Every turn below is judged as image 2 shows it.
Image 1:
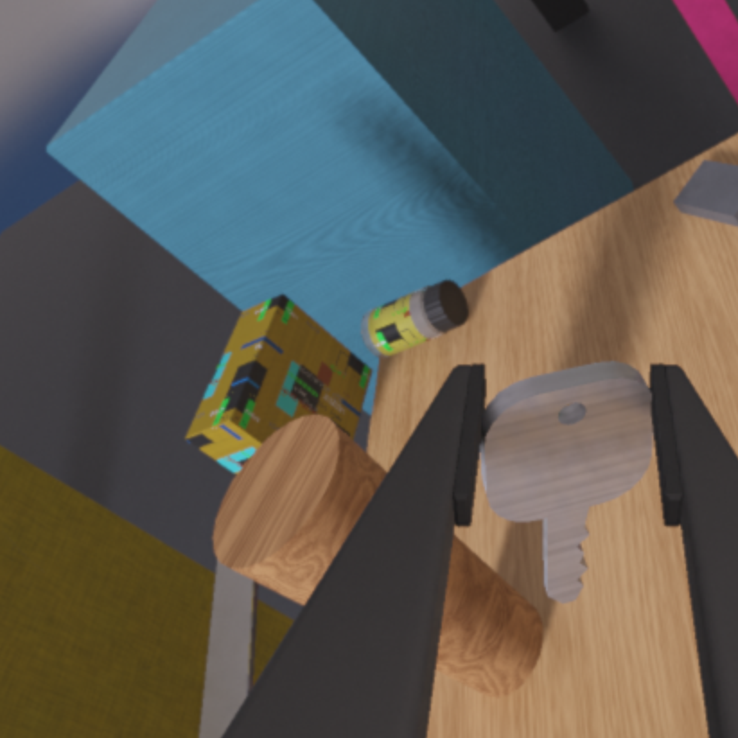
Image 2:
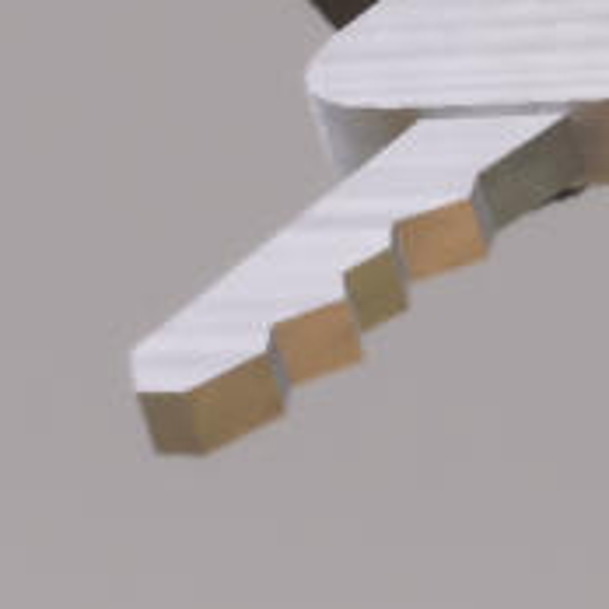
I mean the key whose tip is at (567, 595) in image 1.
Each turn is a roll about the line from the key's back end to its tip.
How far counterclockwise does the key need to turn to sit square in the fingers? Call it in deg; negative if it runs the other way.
17.1
